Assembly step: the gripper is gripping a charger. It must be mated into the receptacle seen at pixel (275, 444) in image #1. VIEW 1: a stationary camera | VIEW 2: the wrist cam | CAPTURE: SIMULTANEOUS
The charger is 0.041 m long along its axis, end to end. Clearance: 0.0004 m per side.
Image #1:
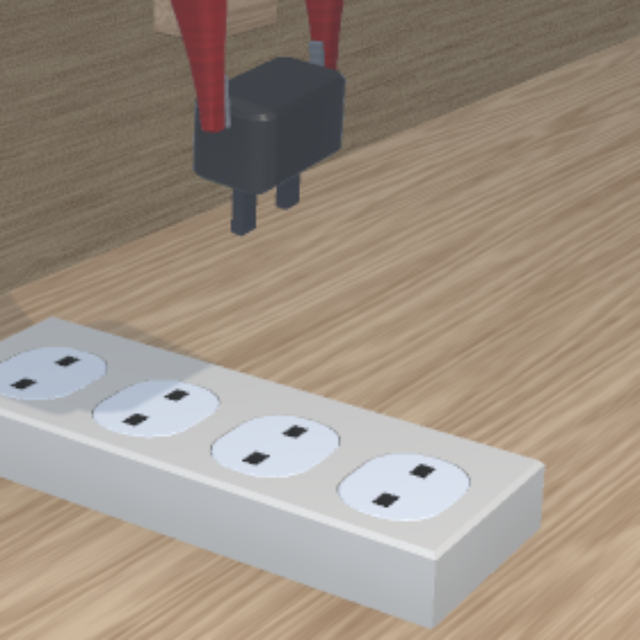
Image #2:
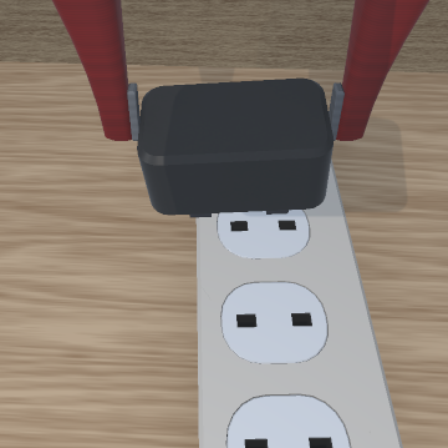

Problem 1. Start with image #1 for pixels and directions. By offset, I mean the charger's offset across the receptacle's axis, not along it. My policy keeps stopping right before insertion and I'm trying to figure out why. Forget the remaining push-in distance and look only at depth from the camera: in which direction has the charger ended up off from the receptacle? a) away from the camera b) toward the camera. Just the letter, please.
b

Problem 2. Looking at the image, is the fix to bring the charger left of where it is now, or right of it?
The fix is to bring it right.

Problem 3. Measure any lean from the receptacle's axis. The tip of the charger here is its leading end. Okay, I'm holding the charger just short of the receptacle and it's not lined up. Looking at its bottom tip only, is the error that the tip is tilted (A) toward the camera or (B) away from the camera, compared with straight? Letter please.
B

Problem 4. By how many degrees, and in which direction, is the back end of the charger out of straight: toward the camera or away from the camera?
6°, toward the camera

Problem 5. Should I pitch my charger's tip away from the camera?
No.
